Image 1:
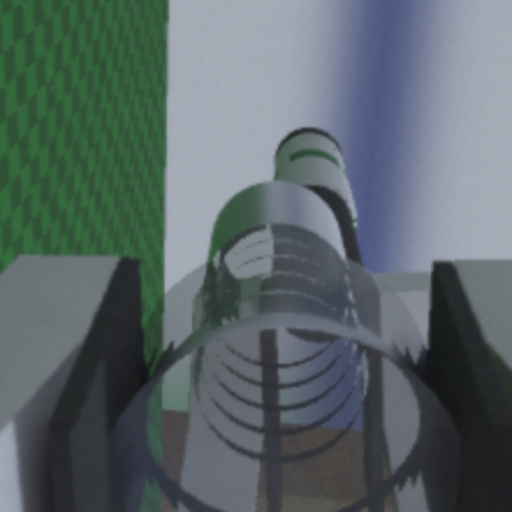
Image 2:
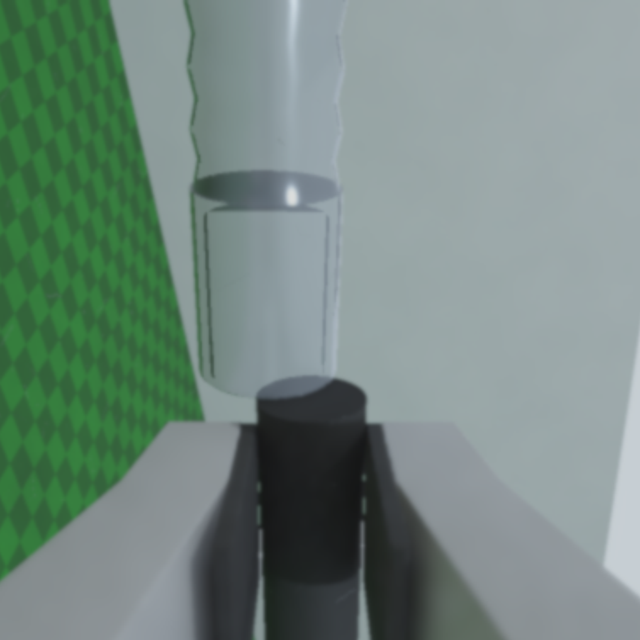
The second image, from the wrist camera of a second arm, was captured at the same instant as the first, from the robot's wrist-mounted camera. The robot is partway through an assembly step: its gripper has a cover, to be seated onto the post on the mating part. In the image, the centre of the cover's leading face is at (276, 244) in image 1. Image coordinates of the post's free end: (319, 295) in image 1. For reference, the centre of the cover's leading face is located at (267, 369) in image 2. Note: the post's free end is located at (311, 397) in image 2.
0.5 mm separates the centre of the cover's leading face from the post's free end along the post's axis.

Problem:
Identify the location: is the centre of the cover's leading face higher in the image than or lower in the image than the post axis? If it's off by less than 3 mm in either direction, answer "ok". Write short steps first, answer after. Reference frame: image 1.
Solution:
Leading end at (276, 244), post at (319, 295)
Gap along the axis ≈ 0.5 mm
Pushed straight on, it lands at (276, 243)
Its miss has a component of 52.4 px toward the top of the picture
Scale that way ≈ 6.55 px/mm
Offset = 52.4 / 6.55 = 8.0 mm
So: Higher
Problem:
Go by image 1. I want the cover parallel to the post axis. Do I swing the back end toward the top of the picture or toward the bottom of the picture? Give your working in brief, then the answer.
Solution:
Leading end at (276, 244)
50 mm back along its center line: (280, 371)
If it were straight, that would be at (269, 355)
The difference has a component of 15.5 px toward the bottom of the picture
At about 8.96 px/mm, that's 15.5 / 8.96 = 1.7 mm
Its back end leans asin(1.7 / 50) = 2° that way, so its leading end points toward the top of the picture
So: Up
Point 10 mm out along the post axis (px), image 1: (320, 315)
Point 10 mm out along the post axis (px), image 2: (311, 324)
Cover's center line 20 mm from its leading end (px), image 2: (266, 225)
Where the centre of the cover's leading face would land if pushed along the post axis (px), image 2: (267, 372)
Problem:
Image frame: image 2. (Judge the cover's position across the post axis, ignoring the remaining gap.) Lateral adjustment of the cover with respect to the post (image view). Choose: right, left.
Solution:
Right
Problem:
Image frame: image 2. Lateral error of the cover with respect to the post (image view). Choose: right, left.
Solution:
Left
